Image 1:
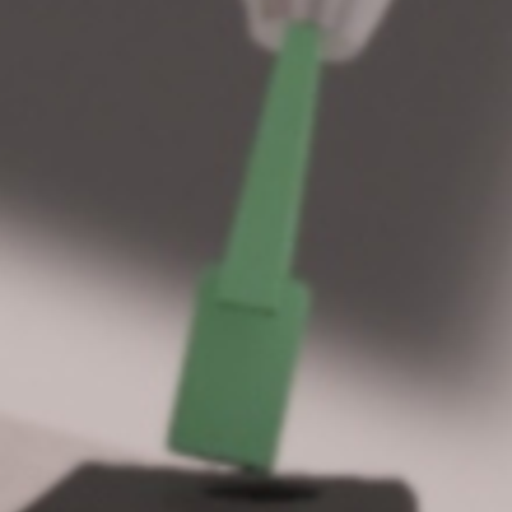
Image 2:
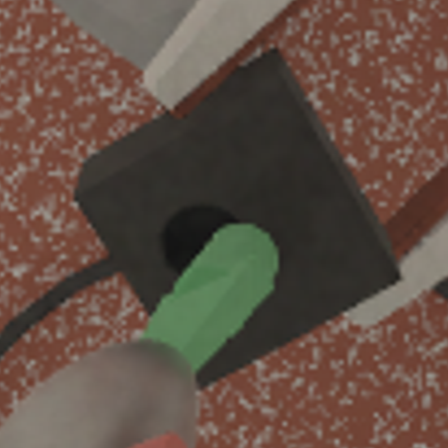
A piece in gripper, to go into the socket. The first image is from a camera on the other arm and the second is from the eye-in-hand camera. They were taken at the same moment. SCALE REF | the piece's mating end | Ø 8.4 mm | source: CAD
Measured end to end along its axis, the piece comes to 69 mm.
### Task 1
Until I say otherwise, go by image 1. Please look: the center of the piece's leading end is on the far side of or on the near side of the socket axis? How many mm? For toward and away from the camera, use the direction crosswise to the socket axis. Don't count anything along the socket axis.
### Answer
Near side, 3.7 mm
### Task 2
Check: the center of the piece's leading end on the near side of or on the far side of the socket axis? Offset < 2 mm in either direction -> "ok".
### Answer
Near side
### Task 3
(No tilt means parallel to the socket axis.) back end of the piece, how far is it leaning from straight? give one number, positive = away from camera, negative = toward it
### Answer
+13°
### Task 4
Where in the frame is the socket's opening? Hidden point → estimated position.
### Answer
(259, 489)
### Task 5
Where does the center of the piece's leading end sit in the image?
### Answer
(218, 461)
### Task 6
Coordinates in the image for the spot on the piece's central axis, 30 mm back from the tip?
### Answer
(296, 81)
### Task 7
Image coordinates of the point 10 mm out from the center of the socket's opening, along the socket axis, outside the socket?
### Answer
(265, 360)
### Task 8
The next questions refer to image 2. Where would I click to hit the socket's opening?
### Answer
(201, 244)
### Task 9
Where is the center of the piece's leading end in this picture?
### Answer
(243, 256)
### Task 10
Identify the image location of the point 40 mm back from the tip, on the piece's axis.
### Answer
(129, 411)
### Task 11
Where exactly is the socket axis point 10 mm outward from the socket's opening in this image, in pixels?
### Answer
(200, 277)
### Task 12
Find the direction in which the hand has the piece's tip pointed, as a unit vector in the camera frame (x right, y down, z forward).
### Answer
[0.43, -0.18, 0.88]
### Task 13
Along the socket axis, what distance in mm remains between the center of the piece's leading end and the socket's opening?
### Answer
2.7 mm
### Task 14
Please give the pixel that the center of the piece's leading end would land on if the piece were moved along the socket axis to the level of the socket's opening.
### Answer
(243, 248)
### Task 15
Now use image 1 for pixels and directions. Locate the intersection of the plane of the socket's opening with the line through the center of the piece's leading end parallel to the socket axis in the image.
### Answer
(216, 496)
